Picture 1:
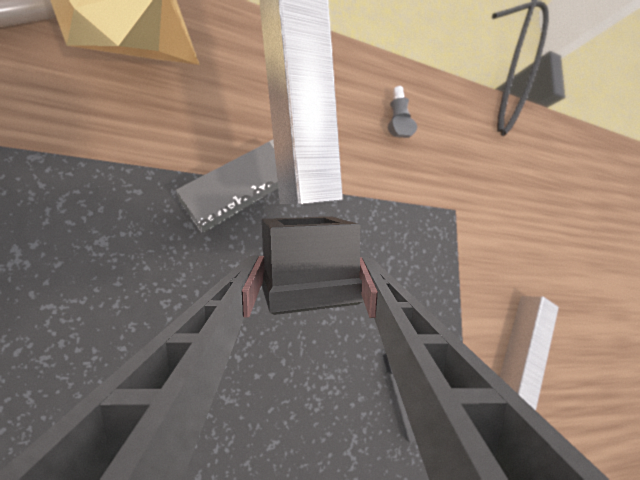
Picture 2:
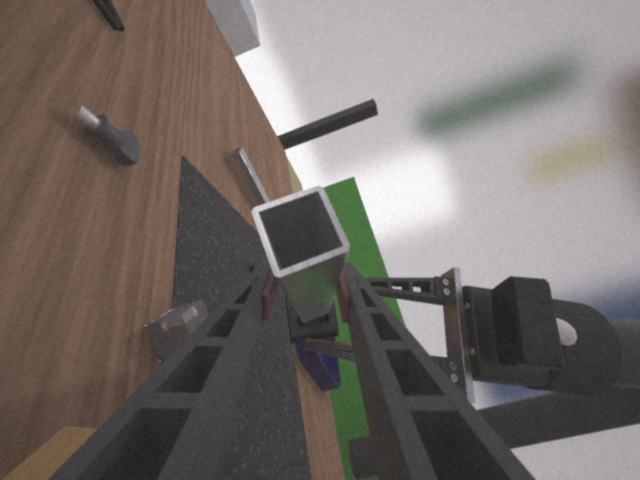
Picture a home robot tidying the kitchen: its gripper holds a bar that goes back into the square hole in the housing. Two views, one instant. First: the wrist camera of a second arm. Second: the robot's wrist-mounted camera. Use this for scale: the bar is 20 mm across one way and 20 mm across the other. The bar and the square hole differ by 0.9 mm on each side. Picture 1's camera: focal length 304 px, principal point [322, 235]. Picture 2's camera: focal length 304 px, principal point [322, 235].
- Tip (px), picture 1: [310, 201]
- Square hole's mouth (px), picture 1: [306, 221]
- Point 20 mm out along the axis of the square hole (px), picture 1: [305, 171]
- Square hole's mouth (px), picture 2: [311, 308]
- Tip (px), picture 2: [311, 303]
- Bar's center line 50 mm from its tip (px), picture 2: [309, 290]
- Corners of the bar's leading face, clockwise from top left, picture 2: [292, 295], [319, 284], [330, 312], [302, 323]
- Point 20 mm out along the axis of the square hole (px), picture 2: [312, 302]
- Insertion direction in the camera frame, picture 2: [-0.04, 0.41, 0.91]
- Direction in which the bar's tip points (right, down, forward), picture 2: [-0.01, 0.35, 0.94]
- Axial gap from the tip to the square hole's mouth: 7.9 mm
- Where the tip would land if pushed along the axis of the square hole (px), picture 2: [311, 306]
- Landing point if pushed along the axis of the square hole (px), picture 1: [310, 220]
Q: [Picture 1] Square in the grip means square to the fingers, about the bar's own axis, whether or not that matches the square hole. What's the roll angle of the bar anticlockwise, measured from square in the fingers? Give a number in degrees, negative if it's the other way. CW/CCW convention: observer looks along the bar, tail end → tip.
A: 23.0
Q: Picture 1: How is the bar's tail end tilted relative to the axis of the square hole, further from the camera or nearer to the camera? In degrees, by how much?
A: Further, 1.4°
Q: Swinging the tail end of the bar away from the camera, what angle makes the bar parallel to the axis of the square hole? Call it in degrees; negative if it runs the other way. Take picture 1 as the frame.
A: -1.4
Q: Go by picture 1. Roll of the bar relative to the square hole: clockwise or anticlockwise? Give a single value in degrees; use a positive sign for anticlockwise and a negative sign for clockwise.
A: 13.2
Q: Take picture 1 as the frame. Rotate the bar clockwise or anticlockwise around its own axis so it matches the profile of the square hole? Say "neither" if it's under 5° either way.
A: Clockwise
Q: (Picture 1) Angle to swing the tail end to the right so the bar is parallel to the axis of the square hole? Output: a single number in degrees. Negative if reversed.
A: 4.2
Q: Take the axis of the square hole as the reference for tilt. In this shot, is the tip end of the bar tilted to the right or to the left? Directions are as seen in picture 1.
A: It's tilted to the right.
